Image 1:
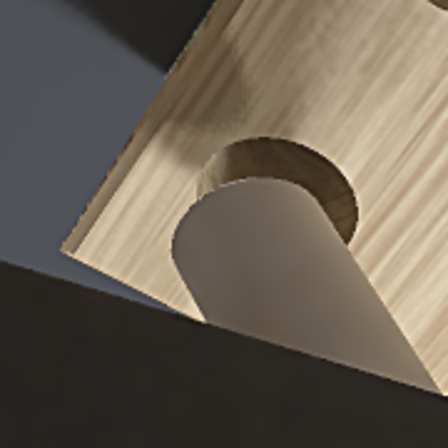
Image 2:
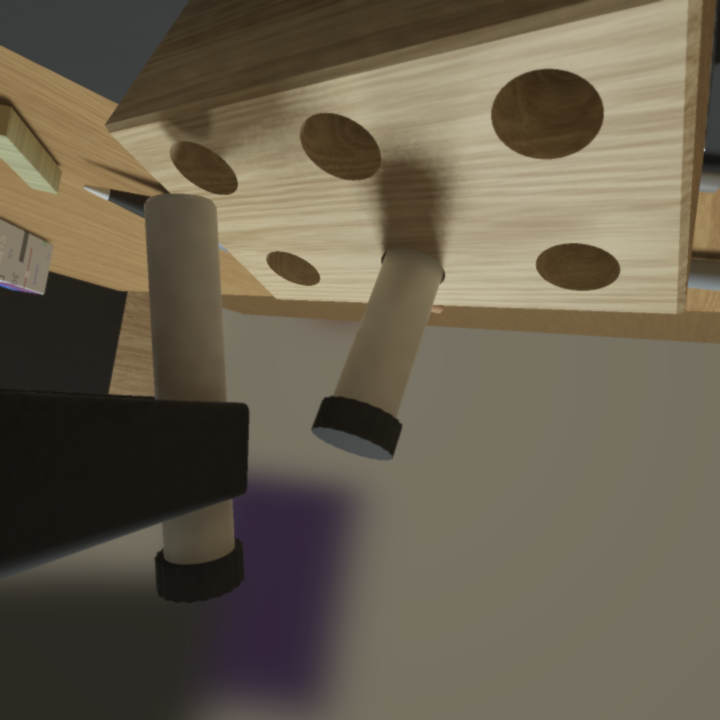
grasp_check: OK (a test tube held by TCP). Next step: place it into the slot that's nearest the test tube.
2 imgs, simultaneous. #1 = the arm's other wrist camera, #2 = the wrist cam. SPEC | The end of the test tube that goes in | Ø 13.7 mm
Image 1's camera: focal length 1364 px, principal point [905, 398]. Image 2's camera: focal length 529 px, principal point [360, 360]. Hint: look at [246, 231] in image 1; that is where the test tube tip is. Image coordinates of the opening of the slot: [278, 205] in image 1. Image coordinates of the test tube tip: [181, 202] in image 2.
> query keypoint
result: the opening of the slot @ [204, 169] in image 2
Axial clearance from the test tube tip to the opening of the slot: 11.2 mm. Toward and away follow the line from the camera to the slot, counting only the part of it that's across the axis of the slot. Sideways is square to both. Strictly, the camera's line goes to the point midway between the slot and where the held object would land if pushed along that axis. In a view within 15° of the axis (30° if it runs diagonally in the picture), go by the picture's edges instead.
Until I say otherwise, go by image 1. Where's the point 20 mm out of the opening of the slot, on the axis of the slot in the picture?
[236, 312]

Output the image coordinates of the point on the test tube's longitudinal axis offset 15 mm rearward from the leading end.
[309, 336]

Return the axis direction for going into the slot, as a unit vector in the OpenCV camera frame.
[-0.17, -0.59, 0.79]

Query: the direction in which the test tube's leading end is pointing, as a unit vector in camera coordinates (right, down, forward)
[-0.59, -0.67, 0.44]

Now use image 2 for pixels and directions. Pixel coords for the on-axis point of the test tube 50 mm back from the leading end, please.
[194, 452]

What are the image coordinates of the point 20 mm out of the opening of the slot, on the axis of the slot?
[161, 245]

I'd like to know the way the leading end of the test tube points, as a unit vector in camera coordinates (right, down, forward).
[-0.04, -1.00, -0.03]

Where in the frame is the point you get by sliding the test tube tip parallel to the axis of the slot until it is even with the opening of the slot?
[204, 160]

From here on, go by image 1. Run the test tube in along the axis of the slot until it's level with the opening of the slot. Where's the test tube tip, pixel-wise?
[269, 175]

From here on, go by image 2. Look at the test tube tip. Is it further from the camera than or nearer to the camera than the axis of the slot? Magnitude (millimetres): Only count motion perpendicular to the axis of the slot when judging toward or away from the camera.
nearer, 3.3 mm

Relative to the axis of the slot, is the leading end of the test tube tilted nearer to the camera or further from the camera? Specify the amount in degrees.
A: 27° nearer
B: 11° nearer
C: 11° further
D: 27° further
B

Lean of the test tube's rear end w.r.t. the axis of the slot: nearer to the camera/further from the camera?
further

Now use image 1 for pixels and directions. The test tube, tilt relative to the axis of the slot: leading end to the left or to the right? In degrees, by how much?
left, 32°

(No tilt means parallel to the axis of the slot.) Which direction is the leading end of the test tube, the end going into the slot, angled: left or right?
left
